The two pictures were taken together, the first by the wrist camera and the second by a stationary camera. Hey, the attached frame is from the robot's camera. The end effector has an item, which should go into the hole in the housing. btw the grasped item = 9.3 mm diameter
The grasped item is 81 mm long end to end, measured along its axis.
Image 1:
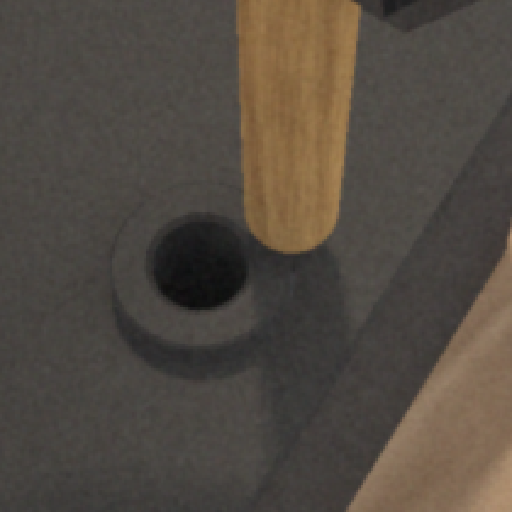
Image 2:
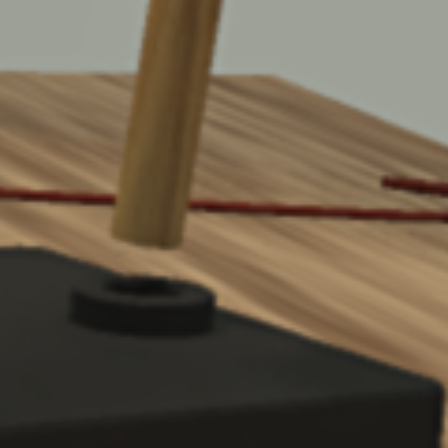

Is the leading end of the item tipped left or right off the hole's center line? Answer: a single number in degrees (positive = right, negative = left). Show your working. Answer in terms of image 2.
Leading end at (145, 240)
30 mm back along its center line: (183, 13)
If it were straight, that would be at (163, 11)
The difference has a component of 20.5 px right
At about 7.83 px/mm, that's 20.5 / 7.83 = 2.6 mm
Its top leans asin(2.6 / 30) = 5° that way, so its leading end points left
So: -5

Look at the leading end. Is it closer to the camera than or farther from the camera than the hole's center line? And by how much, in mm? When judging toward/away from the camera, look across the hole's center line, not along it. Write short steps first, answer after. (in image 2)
Image 2: leading end at (145, 240), hole at (143, 288)
Image 1: leading end at (291, 208), hole at (200, 262)
Let g be the gap along the axis, d the offset away from image 2's camera, and s the offset to the right in image 2
s ≈ -0.3 mm
In image 2 it looks 6.1 mm out along the axis: 0.98 g + 0.19 d = 6.1
In image 1 it looks 9.8 mm across the axis (right is positive): 0.98 d + 0.2 s = 9.8
Solving: g = 4.3 mm, d = 10.1 mm
So: 10.1 mm farther

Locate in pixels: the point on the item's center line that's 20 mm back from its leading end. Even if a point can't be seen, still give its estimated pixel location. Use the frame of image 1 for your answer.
(294, 126)

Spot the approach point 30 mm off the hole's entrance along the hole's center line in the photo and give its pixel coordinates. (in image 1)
(176, 118)

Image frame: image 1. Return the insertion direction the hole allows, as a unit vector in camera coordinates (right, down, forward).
[0.01, 0.45, 0.89]

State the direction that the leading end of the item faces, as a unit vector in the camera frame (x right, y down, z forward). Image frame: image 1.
[-0.02, 0.37, 0.93]

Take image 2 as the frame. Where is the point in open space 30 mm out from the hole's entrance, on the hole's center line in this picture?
(162, 55)

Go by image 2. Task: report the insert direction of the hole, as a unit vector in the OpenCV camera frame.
[-0.09, 0.99, 0.14]

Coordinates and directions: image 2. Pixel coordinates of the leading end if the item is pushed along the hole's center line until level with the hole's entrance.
(142, 272)

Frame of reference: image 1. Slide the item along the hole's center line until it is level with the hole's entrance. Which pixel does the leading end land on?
(292, 226)
